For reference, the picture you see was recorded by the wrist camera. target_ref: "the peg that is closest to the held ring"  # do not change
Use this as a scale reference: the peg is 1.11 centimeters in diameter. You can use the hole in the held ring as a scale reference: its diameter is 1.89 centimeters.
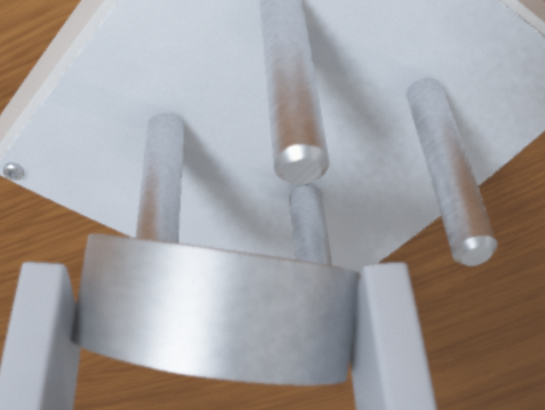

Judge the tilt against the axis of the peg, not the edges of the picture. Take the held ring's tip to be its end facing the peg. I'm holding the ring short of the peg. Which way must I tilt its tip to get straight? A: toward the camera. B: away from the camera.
B

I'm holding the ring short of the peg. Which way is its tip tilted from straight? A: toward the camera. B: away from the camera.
A

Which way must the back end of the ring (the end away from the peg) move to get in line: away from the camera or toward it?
Toward it

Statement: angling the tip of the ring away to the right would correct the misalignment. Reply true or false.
false

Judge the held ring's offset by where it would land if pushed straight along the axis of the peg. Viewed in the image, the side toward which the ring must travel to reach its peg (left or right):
Right

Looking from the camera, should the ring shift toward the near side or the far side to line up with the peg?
Far side
